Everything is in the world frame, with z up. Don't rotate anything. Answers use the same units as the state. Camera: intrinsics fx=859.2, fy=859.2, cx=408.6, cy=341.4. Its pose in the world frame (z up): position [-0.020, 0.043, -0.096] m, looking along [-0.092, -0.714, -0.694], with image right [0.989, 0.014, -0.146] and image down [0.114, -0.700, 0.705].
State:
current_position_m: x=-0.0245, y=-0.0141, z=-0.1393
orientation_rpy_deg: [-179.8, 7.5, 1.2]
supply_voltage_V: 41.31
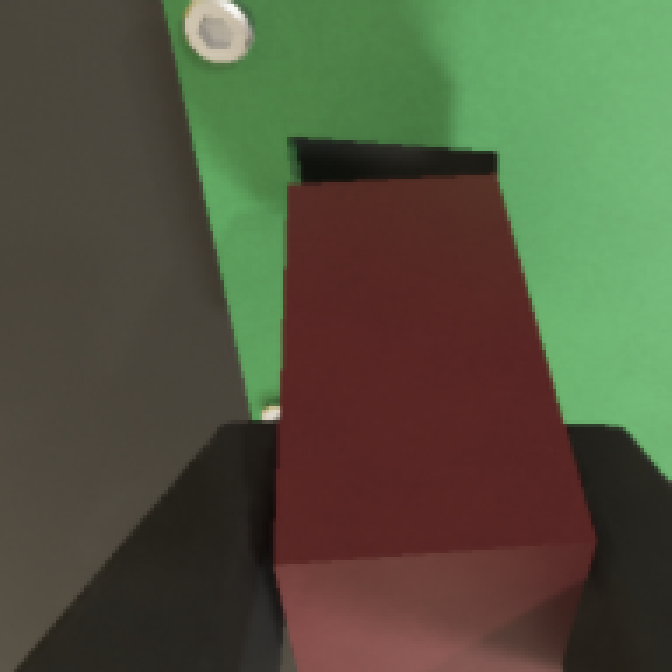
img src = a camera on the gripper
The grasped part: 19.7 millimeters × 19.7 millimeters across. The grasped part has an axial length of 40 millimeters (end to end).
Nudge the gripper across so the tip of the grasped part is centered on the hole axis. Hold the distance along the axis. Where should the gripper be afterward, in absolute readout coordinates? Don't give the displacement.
x=-0.0262, y=-0.0181, z=-0.1393
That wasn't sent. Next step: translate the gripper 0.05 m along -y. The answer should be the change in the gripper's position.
x=0.0000, y=-0.0500, z=0.0000
